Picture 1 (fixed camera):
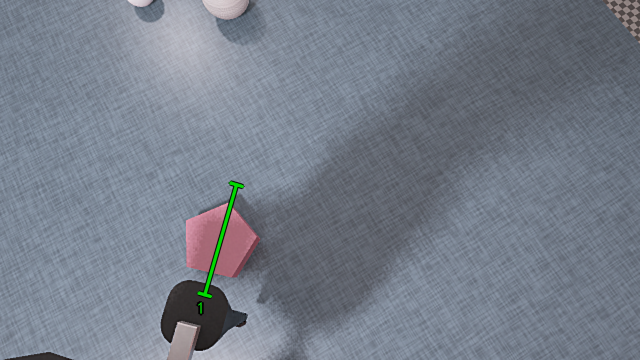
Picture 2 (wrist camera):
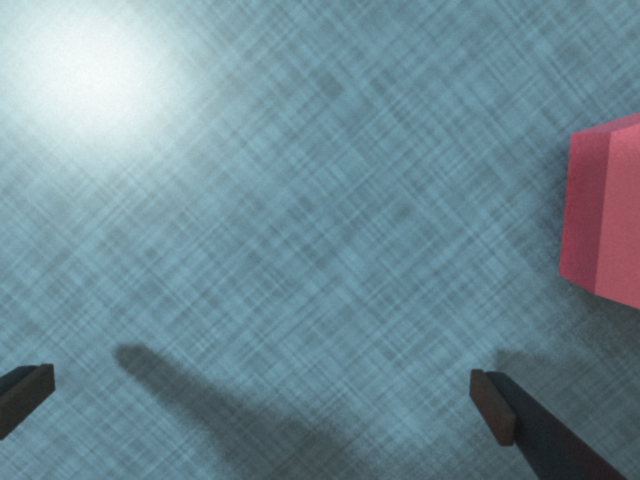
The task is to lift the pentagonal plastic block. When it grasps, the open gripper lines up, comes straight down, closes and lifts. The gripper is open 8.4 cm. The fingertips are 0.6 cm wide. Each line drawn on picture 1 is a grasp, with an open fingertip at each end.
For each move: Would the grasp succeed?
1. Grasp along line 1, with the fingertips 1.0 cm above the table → Yes.
